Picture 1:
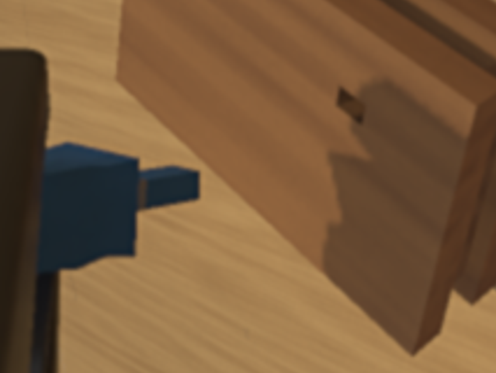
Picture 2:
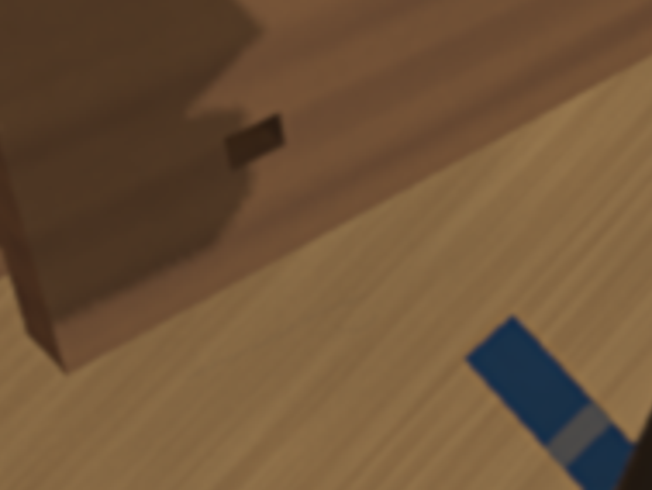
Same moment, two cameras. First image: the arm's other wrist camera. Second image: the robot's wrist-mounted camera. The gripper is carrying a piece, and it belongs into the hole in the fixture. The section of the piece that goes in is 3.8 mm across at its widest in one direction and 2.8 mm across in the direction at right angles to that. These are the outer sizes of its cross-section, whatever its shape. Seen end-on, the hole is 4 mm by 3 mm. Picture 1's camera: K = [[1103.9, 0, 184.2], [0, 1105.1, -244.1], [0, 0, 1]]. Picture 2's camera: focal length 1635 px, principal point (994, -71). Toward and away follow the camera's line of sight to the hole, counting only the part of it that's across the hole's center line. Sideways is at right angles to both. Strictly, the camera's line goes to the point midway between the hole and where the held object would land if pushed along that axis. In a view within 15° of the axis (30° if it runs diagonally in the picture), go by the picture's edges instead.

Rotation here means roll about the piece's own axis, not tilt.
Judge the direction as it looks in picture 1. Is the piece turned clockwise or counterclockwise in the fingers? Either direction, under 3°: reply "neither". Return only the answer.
Counterclockwise

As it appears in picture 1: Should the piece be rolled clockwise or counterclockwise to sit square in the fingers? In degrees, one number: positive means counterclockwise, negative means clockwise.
-28.4

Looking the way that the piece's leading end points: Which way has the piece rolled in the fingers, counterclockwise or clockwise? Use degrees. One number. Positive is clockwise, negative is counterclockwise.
-28.4

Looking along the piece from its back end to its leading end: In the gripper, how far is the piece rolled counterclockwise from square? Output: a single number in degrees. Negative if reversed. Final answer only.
28.4
